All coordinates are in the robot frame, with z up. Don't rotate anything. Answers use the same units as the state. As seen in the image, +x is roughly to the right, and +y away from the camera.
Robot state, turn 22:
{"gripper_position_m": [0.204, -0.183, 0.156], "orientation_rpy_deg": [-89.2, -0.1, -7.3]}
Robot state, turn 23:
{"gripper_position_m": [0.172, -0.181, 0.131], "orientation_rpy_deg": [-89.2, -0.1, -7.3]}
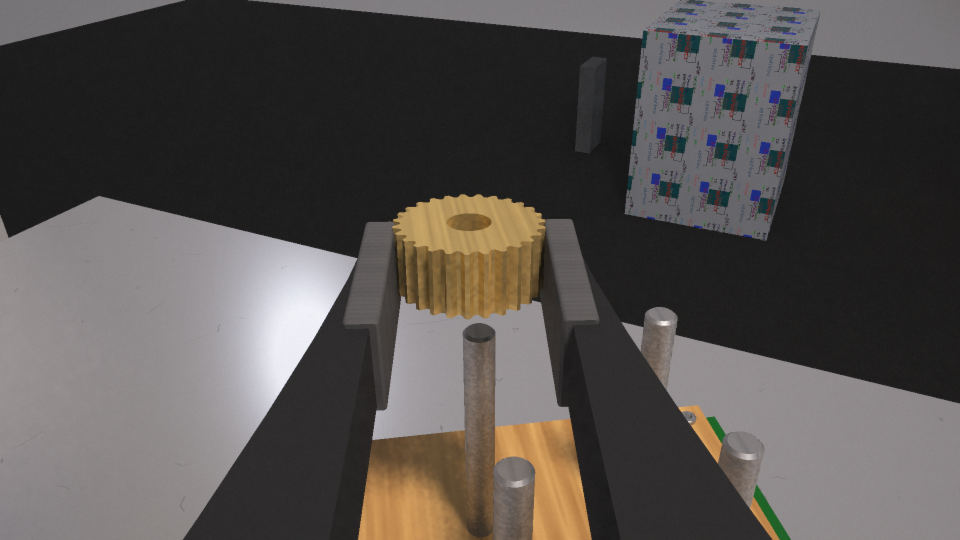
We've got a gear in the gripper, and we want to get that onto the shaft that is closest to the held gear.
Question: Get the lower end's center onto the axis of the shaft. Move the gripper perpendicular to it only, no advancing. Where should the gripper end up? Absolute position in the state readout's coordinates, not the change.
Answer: [0.174, -0.182, 0.131]
